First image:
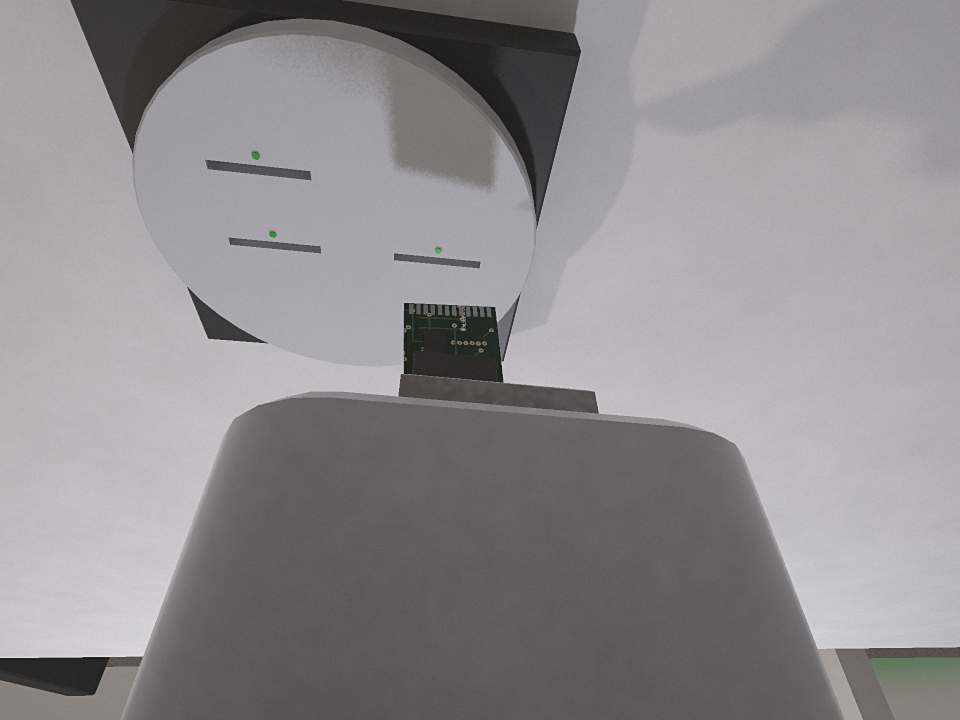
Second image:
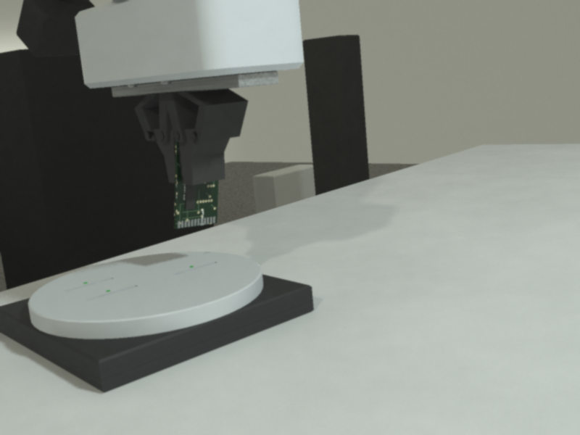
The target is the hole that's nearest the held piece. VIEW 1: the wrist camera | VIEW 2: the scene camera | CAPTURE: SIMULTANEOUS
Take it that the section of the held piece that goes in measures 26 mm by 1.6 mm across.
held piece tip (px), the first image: (449, 306)
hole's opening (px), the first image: (437, 261)
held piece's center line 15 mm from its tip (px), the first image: (452, 349)
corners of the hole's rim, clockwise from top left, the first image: (393, 253), (480, 261), (479, 268), (393, 260)
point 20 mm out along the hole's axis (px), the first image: (434, 305)
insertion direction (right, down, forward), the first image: [-0.01, -0.76, 0.65]
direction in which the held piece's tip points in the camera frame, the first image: [-0.07, -0.84, 0.53]
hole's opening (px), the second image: (195, 268)
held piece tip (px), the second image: (196, 225)
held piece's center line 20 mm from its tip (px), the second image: (196, 189)
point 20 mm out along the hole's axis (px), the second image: (191, 231)
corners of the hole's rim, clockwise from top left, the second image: (173, 274), (215, 261), (218, 262), (175, 274)
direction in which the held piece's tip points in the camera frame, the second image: [-0.06, 0.97, 0.24]
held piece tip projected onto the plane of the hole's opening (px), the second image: (200, 265)
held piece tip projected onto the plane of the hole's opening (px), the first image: (452, 257)

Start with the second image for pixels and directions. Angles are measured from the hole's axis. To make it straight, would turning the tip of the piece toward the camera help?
Yes

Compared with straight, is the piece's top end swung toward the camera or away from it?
The top end is swung toward the camera.

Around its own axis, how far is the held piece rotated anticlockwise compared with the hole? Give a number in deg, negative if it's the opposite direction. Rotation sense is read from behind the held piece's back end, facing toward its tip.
-2

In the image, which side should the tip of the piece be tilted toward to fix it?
Right

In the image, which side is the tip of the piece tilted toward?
Left

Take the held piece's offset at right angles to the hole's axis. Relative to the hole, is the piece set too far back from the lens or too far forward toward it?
Too far back from the lens, 4.2 mm.
